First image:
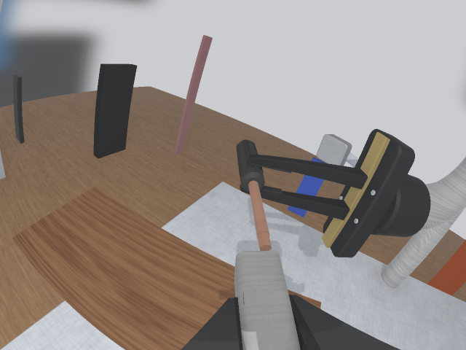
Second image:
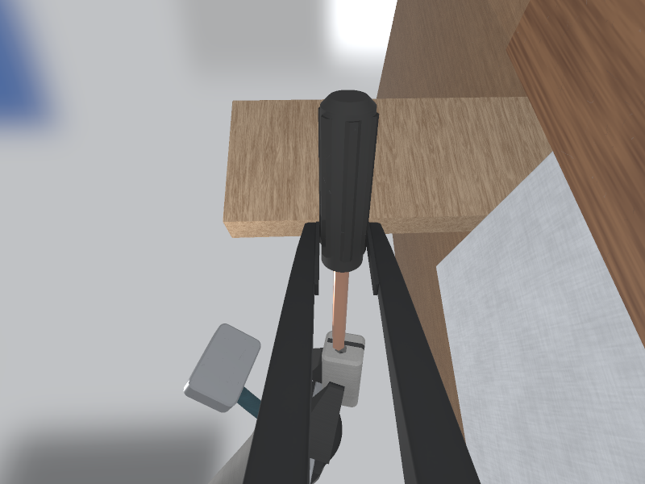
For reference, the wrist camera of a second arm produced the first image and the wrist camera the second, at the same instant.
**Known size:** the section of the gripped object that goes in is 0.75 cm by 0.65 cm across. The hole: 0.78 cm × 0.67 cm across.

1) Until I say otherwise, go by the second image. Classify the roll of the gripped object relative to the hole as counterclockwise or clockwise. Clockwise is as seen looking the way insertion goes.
counterclockwise
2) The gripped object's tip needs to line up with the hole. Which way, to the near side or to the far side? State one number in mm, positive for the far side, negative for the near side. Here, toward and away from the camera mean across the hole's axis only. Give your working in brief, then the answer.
The second image: leading end at (338, 345), hole at (341, 348)
The first image: leading end at (265, 248), hole at (260, 262)
Let g be the gap along the axis, d the offset away from the second image's camera, and s the offset to the right in the second image
s ≈ -1.7 mm
In the second image it looks 1.6 mm out along the axis: 0.55 g + 0.83 d + 0.01 s = 1.6
In the first image it looks 7.0 mm out along the axis: 0.79 g + 0.2 d - 0.58 s = 7.0
Solving: g = 8.6 mm, d = -3.7 mm
Answer: 3.7
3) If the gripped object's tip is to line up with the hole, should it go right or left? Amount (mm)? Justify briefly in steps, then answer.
Leading end at (338, 345), hole at (341, 348)
Gap along the axis ≈ 8.7 mm
Pushed straight in, it lands at (337, 353)
Its miss has a component of 2.8 px left
Scale that way ≈ 1.66 px/mm
Offset = 2.8 / 1.66 = 1.7 mm
Answer: right, 1.7 mm
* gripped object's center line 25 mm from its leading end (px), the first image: (260, 219)
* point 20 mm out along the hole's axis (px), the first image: (256, 235)
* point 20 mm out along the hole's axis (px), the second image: (342, 328)
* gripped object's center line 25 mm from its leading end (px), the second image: (339, 318)
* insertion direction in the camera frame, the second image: [0.00, 0.78, 0.63]
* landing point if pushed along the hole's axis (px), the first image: (267, 260)
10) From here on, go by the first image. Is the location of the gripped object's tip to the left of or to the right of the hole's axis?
right
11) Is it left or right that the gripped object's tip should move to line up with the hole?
left
